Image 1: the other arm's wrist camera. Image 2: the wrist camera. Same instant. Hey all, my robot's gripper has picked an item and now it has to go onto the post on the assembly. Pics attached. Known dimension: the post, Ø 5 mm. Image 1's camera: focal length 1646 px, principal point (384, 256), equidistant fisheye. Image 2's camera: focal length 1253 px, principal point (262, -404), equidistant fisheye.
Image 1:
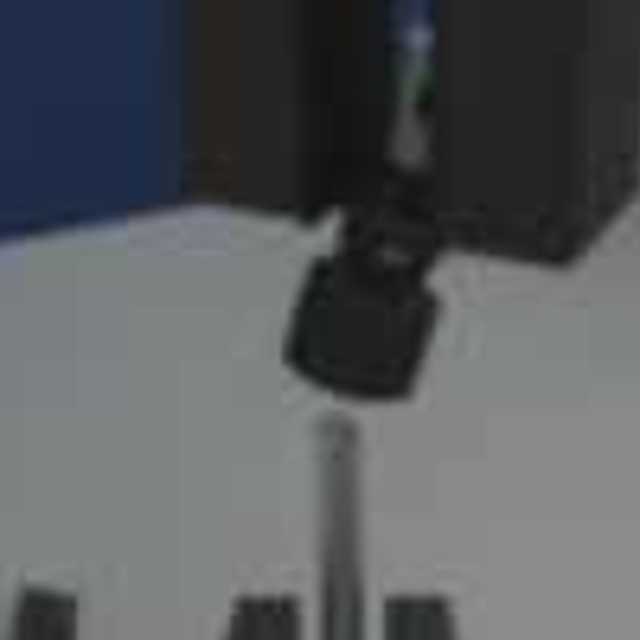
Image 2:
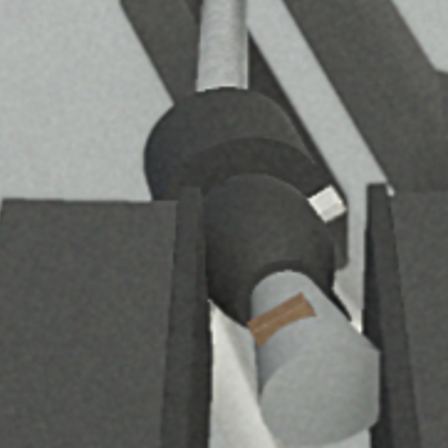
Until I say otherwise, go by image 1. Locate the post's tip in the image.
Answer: (338, 417)
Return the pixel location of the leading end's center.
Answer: (346, 372)
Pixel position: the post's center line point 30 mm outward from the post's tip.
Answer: (335, 147)
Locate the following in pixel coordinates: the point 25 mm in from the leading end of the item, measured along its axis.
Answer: (419, 150)
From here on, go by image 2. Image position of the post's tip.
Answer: (220, 135)
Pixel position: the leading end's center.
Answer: (219, 154)
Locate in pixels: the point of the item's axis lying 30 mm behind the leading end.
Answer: (304, 346)
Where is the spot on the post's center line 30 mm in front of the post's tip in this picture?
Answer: (211, 379)
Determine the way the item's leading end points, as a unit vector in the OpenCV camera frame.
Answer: [-0.23, -0.06, 0.97]
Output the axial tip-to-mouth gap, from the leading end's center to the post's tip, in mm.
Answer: 5 mm
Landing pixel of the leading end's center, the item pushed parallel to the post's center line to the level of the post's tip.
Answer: (220, 122)
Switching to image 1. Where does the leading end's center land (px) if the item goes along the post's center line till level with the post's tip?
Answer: (346, 411)
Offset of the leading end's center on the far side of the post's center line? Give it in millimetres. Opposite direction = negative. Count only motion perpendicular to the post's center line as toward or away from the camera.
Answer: 1
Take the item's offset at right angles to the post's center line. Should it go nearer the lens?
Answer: Yes
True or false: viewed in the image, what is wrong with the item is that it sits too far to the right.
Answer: True
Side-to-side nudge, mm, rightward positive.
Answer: -1 mm
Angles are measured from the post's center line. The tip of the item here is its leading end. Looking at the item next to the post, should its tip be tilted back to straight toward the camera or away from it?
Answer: Its tip should be tilted back away from the camera.
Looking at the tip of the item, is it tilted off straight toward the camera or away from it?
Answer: Toward
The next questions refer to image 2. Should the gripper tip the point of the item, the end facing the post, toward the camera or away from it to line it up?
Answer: Toward the camera
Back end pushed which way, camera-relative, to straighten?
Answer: Away from the camera.
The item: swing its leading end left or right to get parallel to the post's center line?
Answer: Right
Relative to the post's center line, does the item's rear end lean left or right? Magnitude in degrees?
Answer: Right, 13°
